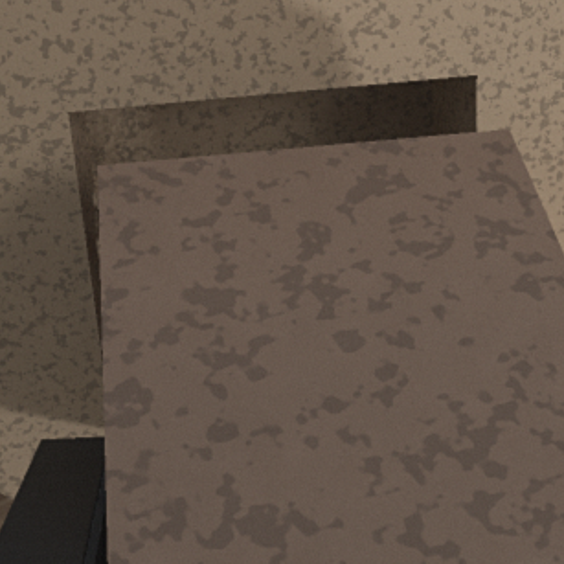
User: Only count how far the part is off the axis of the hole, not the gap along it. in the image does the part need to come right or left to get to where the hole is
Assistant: left
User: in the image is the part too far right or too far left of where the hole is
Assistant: too far right
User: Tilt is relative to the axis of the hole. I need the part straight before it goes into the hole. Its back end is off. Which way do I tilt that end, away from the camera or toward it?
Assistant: Toward the camera.
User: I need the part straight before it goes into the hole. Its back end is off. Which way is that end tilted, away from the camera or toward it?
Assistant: Away from the camera.
